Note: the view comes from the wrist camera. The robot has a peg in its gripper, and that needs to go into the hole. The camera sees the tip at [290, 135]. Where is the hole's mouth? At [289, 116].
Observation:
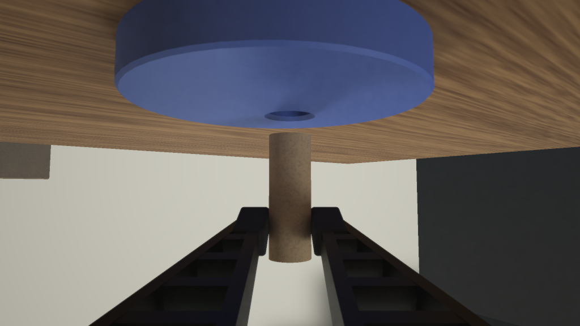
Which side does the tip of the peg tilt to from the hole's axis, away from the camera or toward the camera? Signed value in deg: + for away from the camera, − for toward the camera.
0
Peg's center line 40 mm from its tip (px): [290, 256]
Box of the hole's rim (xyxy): [268, 111, 310, 120]
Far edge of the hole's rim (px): [289, 120]
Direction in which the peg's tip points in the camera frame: [0.00, -1.00, 0.07]
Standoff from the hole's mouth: 0.64 cm
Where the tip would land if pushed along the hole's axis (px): [290, 116]
